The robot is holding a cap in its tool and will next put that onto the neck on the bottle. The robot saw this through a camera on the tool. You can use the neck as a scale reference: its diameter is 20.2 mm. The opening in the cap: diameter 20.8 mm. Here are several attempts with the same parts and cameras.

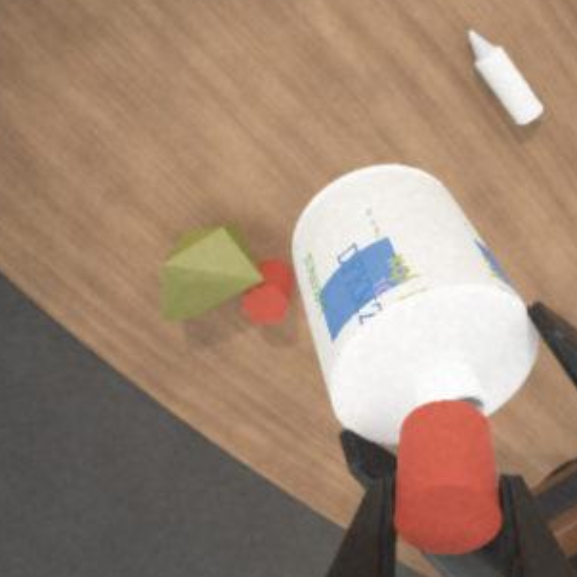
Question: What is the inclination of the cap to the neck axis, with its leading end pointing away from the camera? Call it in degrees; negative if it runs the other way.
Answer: 20
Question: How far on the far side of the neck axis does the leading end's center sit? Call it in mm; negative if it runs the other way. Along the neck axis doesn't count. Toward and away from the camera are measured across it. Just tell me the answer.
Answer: -2.7
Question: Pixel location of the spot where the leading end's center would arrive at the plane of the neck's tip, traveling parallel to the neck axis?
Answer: [438, 419]
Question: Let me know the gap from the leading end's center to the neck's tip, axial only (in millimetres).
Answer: 5.7 mm

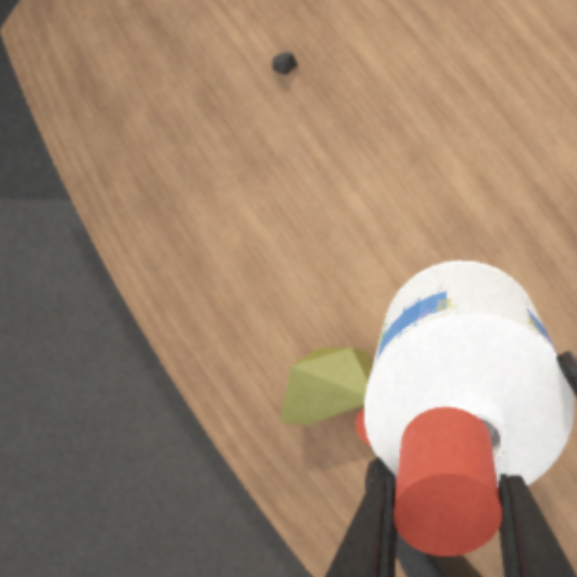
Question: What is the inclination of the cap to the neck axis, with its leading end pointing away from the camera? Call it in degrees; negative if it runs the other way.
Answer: -2
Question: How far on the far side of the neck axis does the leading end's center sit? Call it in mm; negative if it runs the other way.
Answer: -2.5
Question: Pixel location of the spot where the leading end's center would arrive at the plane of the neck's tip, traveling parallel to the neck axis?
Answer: [445, 436]
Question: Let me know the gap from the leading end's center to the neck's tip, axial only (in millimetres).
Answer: 4.8 mm

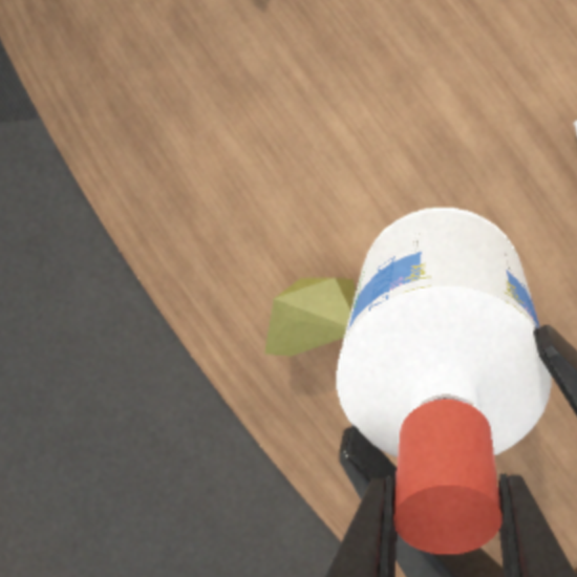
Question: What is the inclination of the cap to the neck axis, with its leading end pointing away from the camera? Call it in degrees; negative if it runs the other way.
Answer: 0
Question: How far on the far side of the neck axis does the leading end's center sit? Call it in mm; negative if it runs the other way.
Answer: 0.0
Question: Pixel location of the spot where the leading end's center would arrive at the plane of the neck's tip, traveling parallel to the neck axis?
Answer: [445, 420]
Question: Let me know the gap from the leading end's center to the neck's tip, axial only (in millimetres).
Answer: 6.5 mm

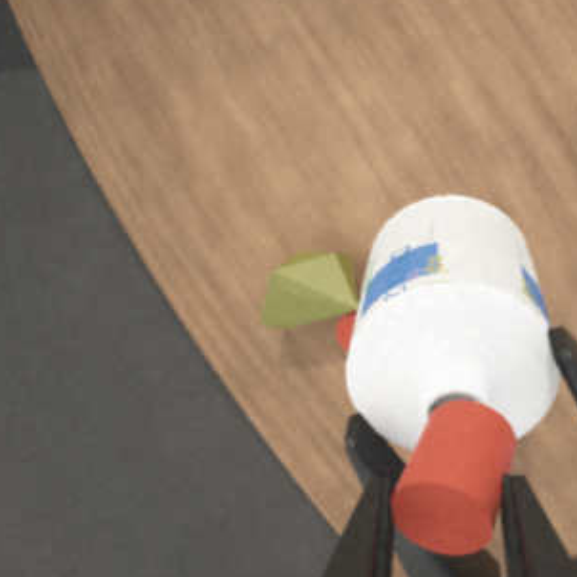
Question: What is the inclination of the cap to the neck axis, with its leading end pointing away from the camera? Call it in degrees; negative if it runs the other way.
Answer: 4
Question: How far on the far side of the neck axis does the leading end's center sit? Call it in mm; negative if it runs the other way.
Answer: 0.3
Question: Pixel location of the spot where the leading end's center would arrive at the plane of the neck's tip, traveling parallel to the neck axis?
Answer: [469, 415]
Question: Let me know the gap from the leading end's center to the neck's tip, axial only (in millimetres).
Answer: 8.9 mm

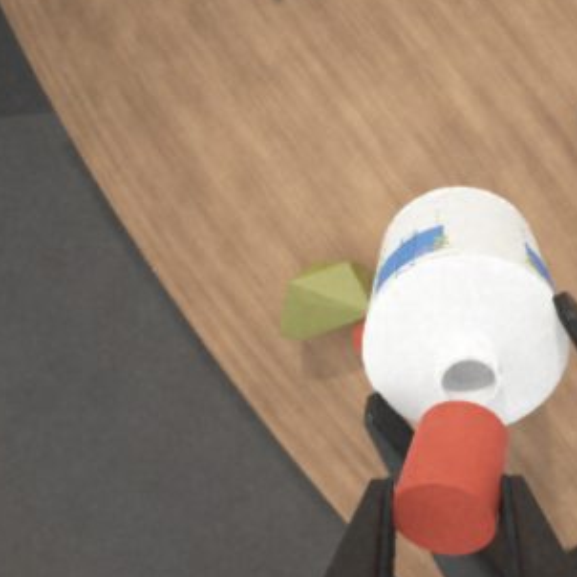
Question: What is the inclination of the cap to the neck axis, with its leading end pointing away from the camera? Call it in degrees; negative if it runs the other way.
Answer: 1
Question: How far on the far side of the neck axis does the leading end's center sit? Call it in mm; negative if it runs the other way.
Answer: 4.9
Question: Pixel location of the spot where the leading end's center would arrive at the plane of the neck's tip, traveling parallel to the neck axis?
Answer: [460, 396]
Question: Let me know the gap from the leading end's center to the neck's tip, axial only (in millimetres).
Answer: 18.6 mm

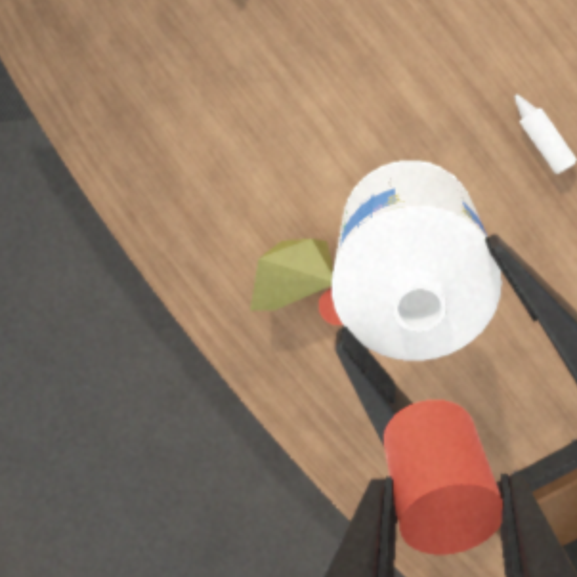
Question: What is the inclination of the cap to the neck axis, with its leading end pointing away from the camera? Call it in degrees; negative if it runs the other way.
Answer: -1
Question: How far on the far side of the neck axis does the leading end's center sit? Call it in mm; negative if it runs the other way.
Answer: 3.6
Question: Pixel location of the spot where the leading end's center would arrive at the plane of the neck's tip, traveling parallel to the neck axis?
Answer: [415, 317]
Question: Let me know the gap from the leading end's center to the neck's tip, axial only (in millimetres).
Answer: 67.2 mm
